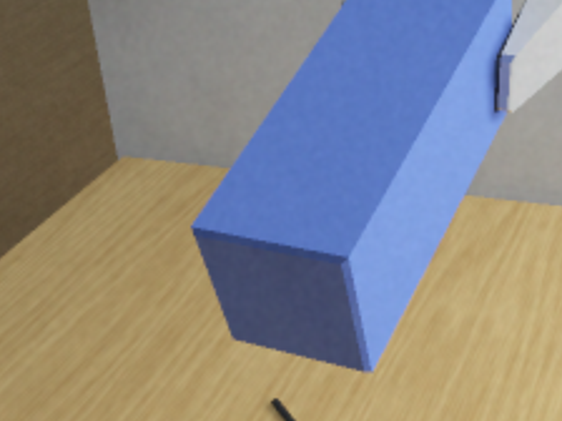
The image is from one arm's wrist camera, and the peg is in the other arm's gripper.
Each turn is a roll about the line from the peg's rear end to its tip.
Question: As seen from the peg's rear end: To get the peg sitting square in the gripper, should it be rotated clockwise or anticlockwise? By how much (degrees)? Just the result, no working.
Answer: 4.1° anticlockwise
